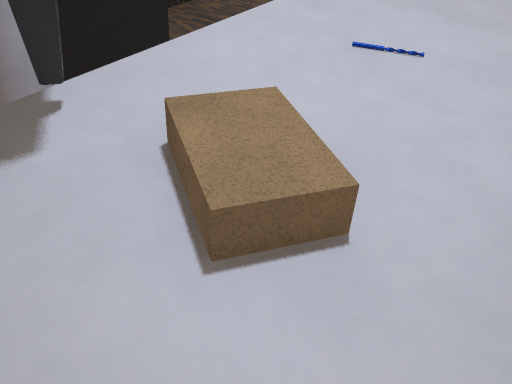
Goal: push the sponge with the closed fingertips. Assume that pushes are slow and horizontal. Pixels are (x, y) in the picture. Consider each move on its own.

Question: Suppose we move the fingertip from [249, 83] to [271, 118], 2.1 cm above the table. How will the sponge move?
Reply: It slides, and turns clockwise by about 10° (seen from above).

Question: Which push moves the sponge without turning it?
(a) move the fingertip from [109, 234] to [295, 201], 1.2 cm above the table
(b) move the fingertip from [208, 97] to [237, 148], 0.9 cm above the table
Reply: (b)

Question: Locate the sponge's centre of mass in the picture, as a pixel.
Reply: [248, 160]
